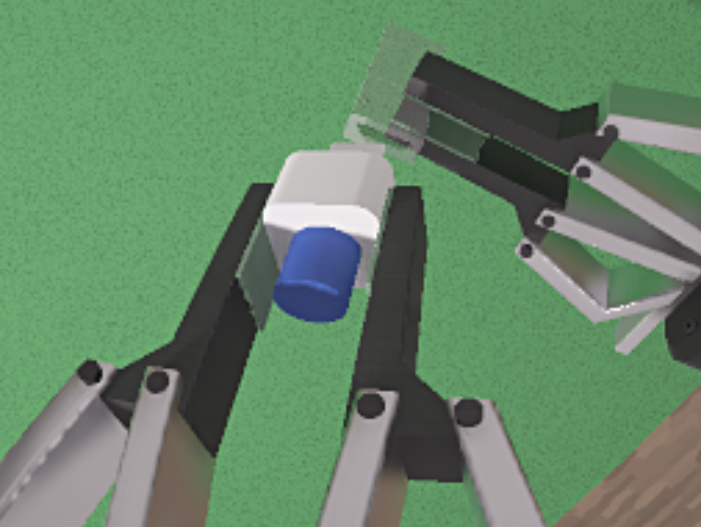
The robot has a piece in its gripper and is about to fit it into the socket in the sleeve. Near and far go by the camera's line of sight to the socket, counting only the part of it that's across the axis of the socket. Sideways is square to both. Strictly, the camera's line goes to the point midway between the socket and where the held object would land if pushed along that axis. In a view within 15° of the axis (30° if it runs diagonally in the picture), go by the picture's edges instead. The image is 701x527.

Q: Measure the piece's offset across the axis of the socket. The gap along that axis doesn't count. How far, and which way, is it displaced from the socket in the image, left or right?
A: 5.2 mm left
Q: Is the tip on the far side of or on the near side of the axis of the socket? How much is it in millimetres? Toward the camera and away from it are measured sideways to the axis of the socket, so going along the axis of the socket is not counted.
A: Near side, 3.0 mm
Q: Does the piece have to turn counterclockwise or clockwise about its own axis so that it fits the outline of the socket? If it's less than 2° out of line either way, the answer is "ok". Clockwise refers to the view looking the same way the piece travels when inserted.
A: Clockwise
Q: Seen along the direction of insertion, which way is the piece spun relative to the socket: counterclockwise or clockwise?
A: It's spun counterclockwise.
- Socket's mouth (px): (382, 138)
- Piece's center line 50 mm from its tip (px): (310, 300)
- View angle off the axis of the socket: 38°
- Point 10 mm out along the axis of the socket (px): (375, 162)
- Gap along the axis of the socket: 10.0 mm
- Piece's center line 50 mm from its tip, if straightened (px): (310, 300)
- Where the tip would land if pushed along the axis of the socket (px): (367, 124)
